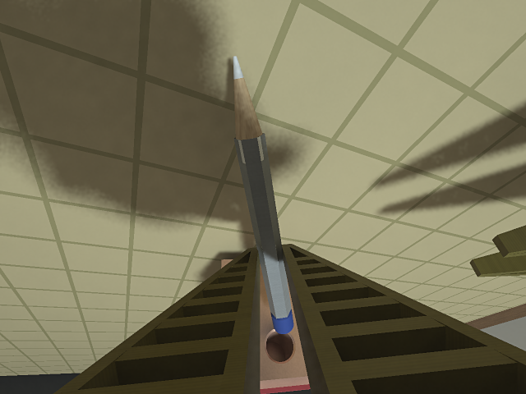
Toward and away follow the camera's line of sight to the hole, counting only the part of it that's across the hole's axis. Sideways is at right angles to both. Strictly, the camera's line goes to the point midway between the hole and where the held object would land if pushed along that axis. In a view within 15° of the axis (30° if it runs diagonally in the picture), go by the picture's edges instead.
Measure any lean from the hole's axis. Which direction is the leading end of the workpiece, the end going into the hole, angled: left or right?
right
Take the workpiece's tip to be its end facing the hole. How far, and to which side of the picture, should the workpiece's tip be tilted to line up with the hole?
24° to the left
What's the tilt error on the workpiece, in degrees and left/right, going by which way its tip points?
24° right
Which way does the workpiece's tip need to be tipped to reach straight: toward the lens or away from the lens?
Away from the lens, by 9°.
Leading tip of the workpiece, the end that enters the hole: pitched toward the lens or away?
Toward the lens
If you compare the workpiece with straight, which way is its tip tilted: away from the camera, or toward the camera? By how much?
Toward the camera, 9 degrees
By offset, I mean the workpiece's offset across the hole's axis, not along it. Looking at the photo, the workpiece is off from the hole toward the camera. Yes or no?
No
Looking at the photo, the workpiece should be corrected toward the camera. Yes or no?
Yes
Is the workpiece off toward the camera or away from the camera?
away from the camera
